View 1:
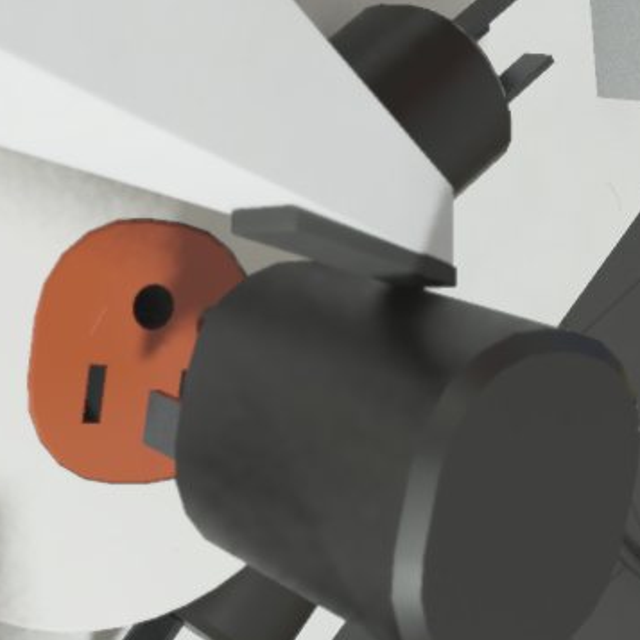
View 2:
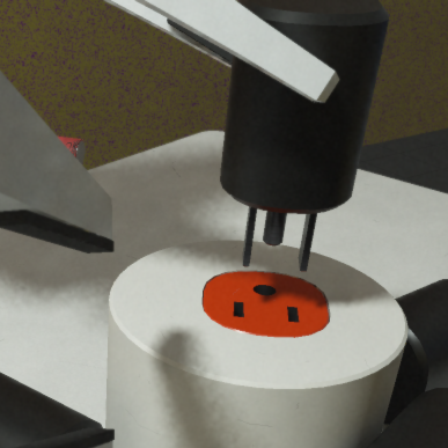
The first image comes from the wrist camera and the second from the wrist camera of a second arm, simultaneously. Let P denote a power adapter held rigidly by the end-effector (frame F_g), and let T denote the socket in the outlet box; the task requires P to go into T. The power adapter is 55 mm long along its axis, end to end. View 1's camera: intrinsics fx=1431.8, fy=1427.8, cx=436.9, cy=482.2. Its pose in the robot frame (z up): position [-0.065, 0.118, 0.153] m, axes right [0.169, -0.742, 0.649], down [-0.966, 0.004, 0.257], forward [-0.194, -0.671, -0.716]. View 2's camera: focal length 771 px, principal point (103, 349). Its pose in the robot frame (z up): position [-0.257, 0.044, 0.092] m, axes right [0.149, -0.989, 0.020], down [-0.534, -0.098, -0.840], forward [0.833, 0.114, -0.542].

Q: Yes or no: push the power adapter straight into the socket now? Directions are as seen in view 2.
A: Yes. It's lined up and straight, so guide it straight in.
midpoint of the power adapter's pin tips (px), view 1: (204, 374)
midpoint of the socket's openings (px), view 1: (146, 354)
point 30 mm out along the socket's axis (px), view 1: (289, 409)
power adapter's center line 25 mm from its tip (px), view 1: (333, 429)
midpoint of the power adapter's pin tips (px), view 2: (273, 253)
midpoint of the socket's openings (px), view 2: (265, 301)
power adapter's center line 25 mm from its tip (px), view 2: (289, 149)
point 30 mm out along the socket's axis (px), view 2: (283, 183)
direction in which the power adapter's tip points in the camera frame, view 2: [-0.02, 0.83, 0.56]
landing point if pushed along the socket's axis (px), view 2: (265, 301)
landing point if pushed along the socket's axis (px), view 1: (148, 353)
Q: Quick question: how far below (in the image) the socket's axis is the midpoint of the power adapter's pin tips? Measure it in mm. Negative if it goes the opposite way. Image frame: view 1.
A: -0.2
